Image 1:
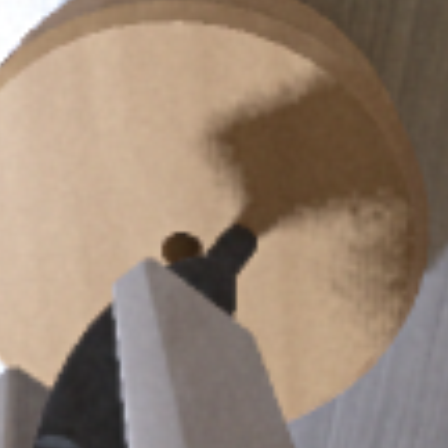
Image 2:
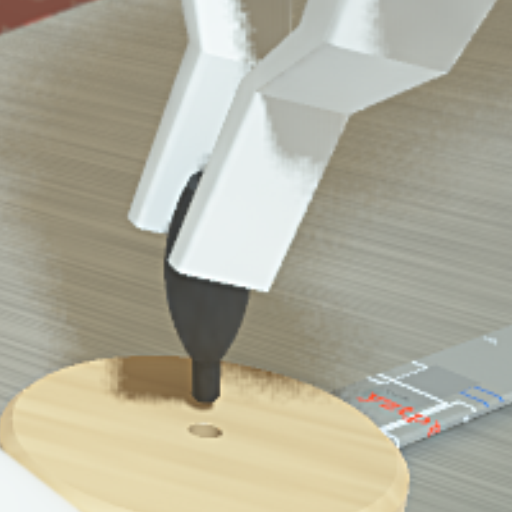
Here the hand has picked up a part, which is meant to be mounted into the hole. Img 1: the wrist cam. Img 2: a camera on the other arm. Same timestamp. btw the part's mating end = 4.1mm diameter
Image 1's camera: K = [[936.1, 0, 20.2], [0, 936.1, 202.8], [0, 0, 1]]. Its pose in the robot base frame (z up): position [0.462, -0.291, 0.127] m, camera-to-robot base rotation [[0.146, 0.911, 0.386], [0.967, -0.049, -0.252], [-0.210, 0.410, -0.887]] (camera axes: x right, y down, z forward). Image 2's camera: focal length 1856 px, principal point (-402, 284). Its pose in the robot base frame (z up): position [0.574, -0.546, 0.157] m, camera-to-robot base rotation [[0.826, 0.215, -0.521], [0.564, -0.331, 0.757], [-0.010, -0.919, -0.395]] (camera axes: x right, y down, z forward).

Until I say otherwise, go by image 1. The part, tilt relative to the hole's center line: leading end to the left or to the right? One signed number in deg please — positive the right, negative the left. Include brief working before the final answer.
Leading end at (240, 240)
30 mm back along its center line: (118, 395)
If it were straight, that would be at (239, 406)
The difference has a component of 122.3 px to the left
At about 12.28 px/mm, that's 122.3 / 12.28 = 10.0 mm
Its back end leans asin(10.0 / 30) = 19° that way, so its leading end points to the right
Answer: +19
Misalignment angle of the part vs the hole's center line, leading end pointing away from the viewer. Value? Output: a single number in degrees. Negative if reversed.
-3
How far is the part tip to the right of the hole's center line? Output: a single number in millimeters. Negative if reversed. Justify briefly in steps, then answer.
Leading end at (240, 240), hole at (182, 250)
Gap along the axis ≈ 2.5 mm
Pushed straight in, it lands at (240, 230)
Its miss has a component of 56.2 px to the right
Scale that way ≈ 9.06 px/mm
Offset = 56.2 / 9.06 = 6.2 mm
Answer: +6.2
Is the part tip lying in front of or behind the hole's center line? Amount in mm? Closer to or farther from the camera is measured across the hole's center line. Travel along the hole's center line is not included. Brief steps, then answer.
Image 1: leading end at (240, 240), hole at (182, 250)
Image 2: leading end at (205, 394), hole at (205, 430)
Let g be the gap along the axis, d the offset away from image 1's camera, and s the offset to the right in image 1
s ≈ 6.2 mm
In image 1 it looks -1.9 mm out along the axis: 0.46 g + 0.89 d - 0.06 s = -1.9
In image 2 it looks 5.3 mm out along the axis: 0.9 g - 0.16 d + 0.41 s = 5.3
Solving: g = 2.5 mm, d = -3.0 mm
Answer: in front, 3.0 mm
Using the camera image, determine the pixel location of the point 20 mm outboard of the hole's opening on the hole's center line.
(170, 346)
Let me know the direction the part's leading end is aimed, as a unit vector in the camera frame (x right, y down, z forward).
[0.52, -0.41, 0.75]
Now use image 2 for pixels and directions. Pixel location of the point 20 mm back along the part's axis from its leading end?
(207, 292)
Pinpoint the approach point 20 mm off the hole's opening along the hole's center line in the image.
(222, 303)
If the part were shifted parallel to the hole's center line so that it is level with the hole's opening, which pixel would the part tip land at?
(203, 409)
